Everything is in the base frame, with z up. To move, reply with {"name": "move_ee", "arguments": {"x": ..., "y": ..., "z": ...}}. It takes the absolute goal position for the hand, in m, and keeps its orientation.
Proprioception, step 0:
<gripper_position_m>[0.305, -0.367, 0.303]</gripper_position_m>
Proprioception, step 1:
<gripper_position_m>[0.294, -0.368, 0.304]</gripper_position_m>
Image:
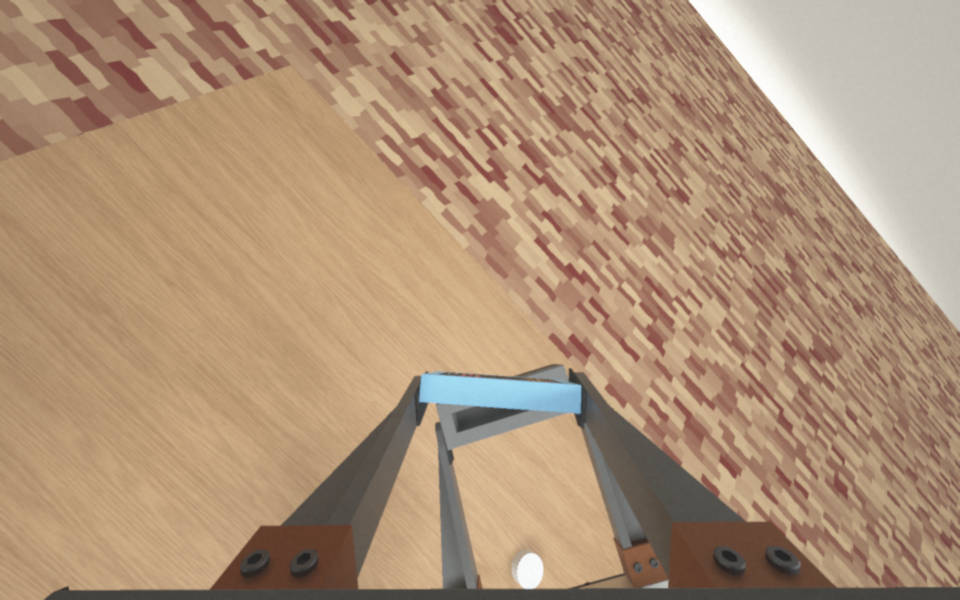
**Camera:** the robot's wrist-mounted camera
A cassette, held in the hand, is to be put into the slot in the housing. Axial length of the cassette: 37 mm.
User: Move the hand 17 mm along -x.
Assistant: {"name": "move_ee", "arguments": {"x": 0.277, "y": -0.368, "z": 0.304}}
